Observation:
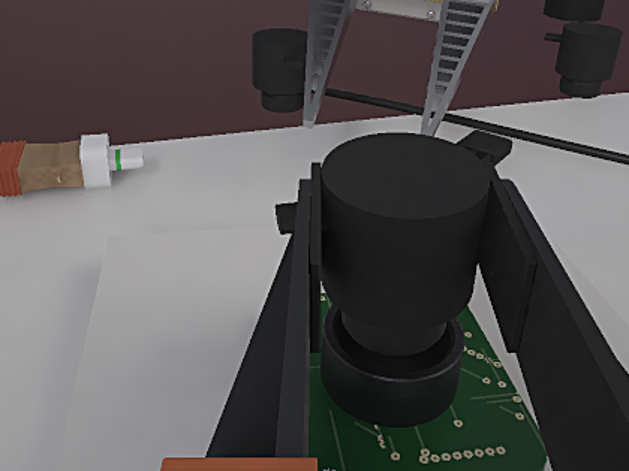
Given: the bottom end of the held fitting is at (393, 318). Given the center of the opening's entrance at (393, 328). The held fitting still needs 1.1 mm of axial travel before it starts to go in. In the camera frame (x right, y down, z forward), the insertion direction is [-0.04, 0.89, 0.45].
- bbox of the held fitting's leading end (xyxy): [344, 285, 443, 356]
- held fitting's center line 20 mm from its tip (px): (398, 252)
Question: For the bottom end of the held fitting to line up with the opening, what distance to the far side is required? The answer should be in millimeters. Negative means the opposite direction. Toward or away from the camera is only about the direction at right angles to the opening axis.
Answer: -2.2
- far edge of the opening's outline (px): (397, 293)
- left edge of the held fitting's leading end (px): (344, 312)
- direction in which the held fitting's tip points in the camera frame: [0.00, 0.86, 0.51]
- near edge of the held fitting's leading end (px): (389, 355)
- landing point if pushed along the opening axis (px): (392, 322)
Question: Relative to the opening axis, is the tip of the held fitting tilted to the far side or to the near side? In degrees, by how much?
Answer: 4 degrees to the far side
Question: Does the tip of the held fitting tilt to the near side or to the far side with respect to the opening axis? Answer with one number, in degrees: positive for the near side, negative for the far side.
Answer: -4
